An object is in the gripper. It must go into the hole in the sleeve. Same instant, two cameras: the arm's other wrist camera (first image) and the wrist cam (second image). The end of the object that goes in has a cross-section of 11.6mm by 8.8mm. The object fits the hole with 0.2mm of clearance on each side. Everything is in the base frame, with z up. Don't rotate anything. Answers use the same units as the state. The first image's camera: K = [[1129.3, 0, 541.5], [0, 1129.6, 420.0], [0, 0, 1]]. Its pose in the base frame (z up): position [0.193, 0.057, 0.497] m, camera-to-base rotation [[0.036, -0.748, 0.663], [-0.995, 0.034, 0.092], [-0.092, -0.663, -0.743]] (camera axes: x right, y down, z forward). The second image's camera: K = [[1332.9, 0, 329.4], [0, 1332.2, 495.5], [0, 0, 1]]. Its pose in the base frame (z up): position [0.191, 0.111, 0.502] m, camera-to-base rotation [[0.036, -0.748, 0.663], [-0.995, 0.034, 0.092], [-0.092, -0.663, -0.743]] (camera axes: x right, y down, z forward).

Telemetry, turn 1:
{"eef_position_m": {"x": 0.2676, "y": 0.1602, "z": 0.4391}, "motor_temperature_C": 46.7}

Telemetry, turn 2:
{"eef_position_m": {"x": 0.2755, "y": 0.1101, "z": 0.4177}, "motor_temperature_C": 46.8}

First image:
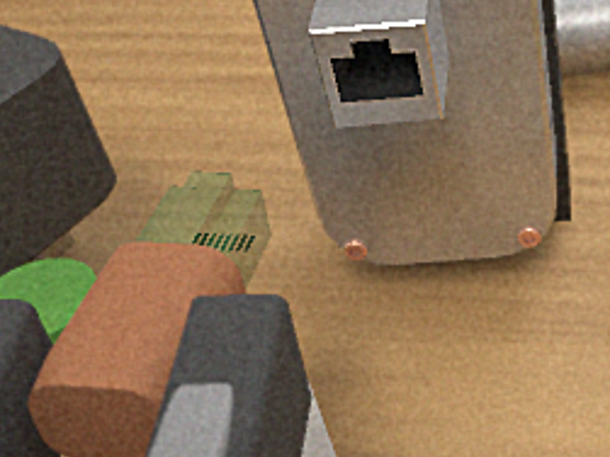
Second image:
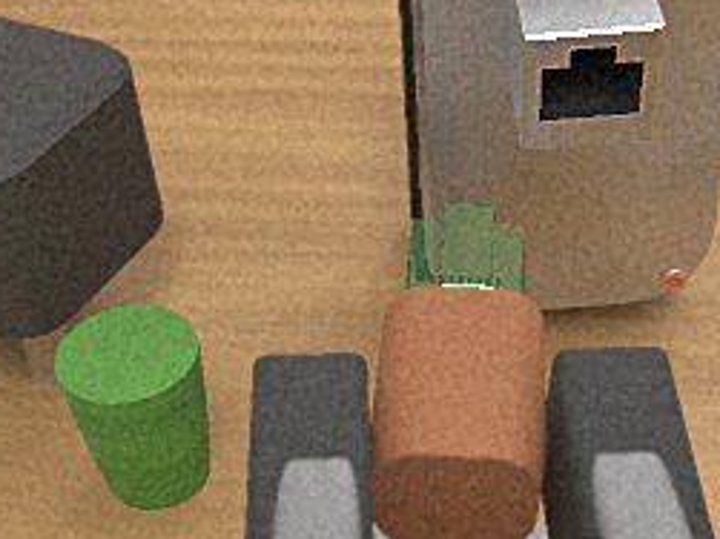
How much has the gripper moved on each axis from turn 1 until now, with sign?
{"x": 0.0079, "y": -0.0501, "z": -0.0214}

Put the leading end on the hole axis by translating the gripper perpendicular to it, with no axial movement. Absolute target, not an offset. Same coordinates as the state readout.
{"x": 0.2762, "y": 0.0933, "z": 0.4171}

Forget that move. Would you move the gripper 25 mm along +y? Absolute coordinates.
{"x": 0.2755, "y": 0.1351, "z": 0.4177}

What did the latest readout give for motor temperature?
46.8 C
